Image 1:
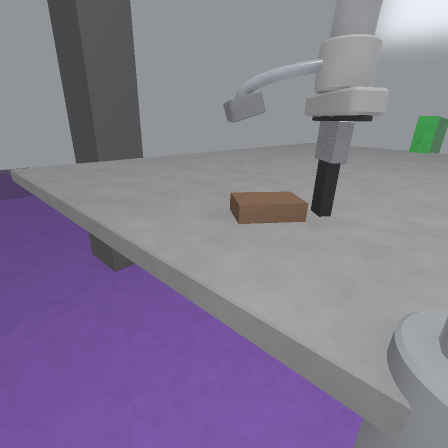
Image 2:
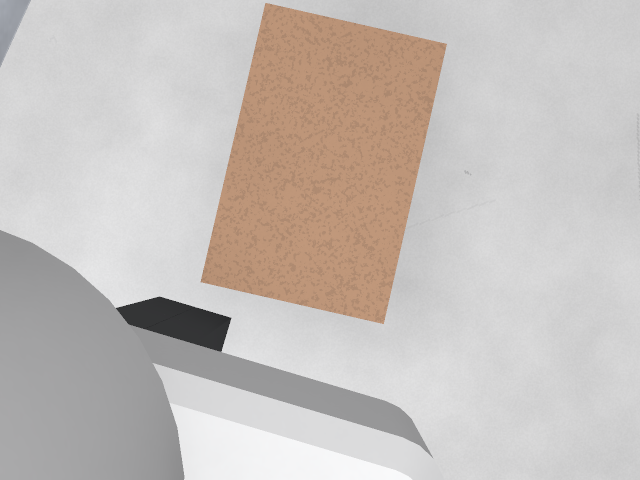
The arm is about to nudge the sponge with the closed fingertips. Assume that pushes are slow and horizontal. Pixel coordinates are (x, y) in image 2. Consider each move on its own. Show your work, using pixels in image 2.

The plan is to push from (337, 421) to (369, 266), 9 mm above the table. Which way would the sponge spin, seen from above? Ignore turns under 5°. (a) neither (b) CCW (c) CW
Center of mass: (323, 168)
Looking along the push, its line passes 24 mm right of the center of mass.
Pushing on the right turns it counterclockwise.
Answer: b

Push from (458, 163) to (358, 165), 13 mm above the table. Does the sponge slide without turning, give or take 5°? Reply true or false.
Center of mass: (323, 168)
Looking along the push, its line passes 1 mm right of the center of mass.
That leaves almost no lever to turn it.
Answer: true
